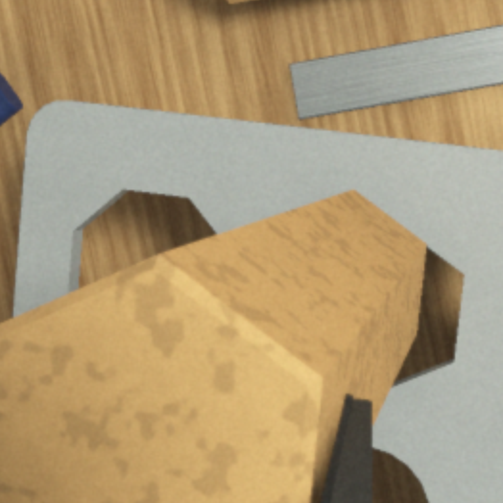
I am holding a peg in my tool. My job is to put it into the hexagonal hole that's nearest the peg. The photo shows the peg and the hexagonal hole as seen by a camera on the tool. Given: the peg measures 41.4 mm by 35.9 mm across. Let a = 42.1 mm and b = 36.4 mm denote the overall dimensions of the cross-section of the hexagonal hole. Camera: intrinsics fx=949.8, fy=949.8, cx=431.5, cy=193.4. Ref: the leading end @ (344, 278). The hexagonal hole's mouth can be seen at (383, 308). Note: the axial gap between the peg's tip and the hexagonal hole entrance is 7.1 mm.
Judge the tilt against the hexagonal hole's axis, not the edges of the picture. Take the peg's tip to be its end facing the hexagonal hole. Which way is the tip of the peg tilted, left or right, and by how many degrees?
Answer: Left, 3 degrees
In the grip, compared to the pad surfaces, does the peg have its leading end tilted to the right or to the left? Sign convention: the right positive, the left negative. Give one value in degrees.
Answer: 5
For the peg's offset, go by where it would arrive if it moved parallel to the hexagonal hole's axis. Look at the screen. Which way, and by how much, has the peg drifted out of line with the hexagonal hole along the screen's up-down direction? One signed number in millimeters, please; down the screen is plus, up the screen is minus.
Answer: -8.1 mm
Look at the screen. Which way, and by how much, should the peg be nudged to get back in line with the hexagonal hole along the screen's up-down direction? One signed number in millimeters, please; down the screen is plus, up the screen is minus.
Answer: +8.1 mm
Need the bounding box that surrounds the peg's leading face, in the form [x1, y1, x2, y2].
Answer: [270, 198, 420, 356]
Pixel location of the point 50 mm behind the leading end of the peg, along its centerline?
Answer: (296, 319)
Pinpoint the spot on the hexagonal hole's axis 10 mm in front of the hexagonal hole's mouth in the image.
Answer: (375, 316)
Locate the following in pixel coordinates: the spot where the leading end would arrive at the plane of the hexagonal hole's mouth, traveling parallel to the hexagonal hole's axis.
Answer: (351, 273)
